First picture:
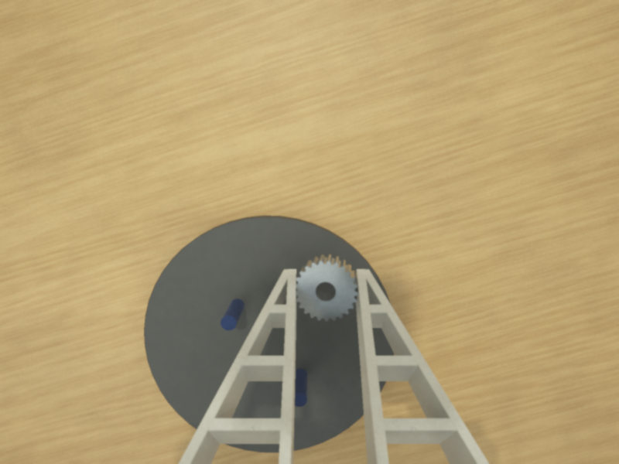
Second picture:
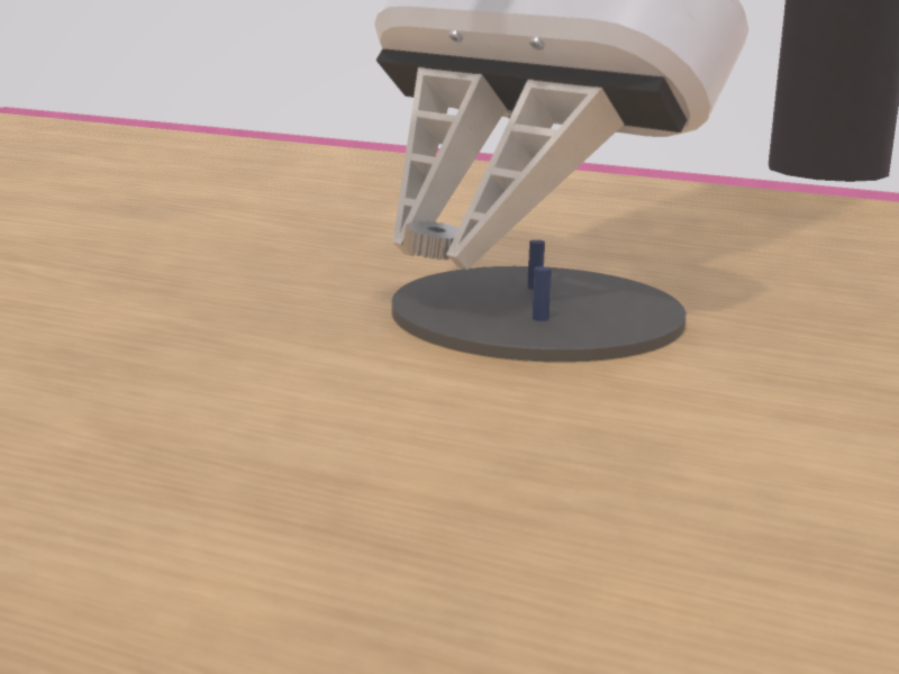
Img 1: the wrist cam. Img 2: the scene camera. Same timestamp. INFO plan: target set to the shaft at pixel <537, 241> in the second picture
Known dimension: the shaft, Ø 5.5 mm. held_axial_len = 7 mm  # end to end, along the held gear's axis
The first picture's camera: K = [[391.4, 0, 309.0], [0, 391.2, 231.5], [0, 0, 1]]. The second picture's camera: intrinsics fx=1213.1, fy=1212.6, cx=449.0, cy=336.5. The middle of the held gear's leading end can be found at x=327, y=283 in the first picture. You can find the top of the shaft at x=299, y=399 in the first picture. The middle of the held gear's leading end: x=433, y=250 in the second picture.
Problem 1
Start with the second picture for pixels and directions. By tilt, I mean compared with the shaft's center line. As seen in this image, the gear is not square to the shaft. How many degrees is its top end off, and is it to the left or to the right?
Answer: 7 degrees, to the right
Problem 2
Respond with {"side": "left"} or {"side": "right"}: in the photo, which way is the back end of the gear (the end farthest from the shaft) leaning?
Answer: {"side": "right"}
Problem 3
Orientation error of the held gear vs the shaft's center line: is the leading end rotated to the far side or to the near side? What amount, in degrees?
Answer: Far side, 2 degrees
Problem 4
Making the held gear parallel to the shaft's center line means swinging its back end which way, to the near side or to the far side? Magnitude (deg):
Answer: Far side, 2 degrees
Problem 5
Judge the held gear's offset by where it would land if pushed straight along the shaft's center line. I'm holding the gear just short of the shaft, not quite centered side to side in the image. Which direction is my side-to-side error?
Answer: Leftward.
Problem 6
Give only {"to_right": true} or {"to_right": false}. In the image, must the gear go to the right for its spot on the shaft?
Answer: {"to_right": true}
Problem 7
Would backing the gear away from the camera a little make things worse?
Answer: No
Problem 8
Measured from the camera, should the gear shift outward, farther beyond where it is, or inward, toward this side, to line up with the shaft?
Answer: Outward
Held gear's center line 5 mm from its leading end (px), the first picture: x=326, y=289
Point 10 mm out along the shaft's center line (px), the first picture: x=298, y=417
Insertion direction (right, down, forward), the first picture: [0.00, -0.17, 0.99]
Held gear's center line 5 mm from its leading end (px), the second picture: x=435, y=235
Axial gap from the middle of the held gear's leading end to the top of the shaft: 2 mm
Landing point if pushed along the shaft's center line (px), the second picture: x=433, y=257
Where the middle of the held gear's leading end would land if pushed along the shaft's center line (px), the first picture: x=326, y=281
